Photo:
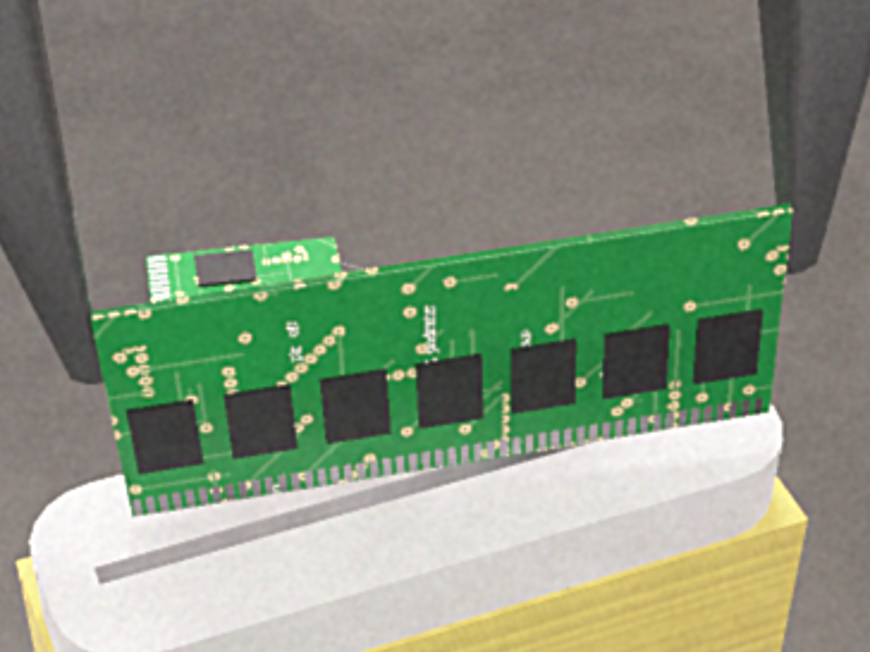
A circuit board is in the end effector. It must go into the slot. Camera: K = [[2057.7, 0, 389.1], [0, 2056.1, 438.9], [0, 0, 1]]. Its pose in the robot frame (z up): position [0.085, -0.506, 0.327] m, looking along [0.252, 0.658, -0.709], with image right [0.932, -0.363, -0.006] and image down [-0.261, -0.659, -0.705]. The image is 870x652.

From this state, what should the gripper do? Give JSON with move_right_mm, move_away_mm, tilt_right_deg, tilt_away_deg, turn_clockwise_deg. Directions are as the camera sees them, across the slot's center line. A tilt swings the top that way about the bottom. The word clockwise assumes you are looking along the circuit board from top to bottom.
{"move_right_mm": -6.1, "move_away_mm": -0.7, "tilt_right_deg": 3, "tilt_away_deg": 0, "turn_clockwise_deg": -11}

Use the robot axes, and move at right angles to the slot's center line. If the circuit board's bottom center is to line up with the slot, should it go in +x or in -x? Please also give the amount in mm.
-x, 5.9 mm

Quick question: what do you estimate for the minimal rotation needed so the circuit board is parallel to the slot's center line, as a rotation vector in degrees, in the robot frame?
[1, 2, 0]

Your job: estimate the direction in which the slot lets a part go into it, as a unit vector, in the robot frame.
[0.00, 0.00, -1.00]
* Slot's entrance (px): (414, 484)
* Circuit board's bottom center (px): (454, 462)
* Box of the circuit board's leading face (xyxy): [148, 409, 753, 515]
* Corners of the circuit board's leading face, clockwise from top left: (148, 508), (750, 409), (753, 417), (149, 515)
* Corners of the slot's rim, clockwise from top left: (97, 566), (698, 394), (709, 409), (104, 583)
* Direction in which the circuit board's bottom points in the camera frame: [0.05, 0.70, 0.71]
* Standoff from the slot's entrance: 4.4 mm
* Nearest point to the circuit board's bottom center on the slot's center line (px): (414, 464)
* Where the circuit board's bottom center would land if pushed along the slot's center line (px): (453, 482)
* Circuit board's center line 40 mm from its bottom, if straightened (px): (459, 261)
